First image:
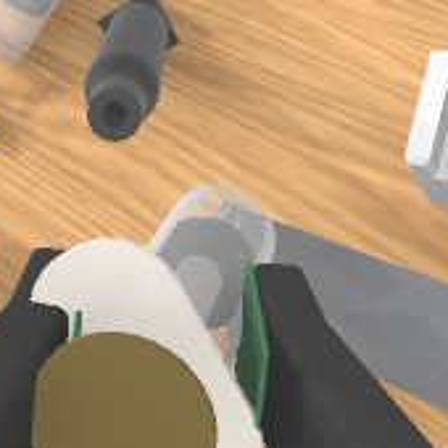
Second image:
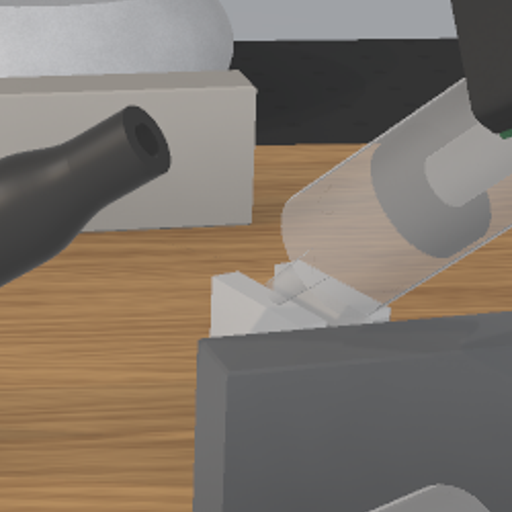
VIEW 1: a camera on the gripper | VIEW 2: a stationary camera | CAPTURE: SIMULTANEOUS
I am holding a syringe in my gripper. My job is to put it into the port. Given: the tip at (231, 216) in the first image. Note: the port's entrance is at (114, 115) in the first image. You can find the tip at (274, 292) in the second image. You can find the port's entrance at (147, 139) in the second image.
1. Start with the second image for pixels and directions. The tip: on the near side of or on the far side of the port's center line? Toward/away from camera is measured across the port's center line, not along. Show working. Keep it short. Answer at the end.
The second image: tip at (274, 292), port at (147, 139)
The first image: tip at (231, 216), port at (114, 115)
Let g be the gap along the axis, d the offset away from the second image's camera, and s the offset downward in the second image
s ≈ 32.1 mm
In the second image it looks 5.9 mm out along the axis: 0.89 g + 0.45 d - 0.02 s = 5.9
In the first image it looks 14.5 mm out along the axis: 0.25 g - 0.65 d + 0.72 s = 14.5
Solving: g = 0.5 mm, d = 13.5 mm
So: far side
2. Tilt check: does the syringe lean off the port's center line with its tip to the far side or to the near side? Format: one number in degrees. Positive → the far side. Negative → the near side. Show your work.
If it were straight, the syringe would be seen about 65° from end-on
It's seen about 55° from end-on
Its rear end leans 65 - 55 = 10° to the near side, so its tip points to the far side
So: 10
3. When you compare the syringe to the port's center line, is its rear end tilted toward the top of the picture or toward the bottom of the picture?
up
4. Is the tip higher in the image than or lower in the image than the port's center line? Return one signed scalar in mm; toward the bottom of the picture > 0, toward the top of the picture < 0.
32.1
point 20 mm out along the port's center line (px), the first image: (107, 138)
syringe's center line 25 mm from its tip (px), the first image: (211, 253)
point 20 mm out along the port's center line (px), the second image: (246, 82)
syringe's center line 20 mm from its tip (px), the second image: (359, 237)
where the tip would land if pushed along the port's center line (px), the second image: (271, 294)
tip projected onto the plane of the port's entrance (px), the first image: (231, 215)
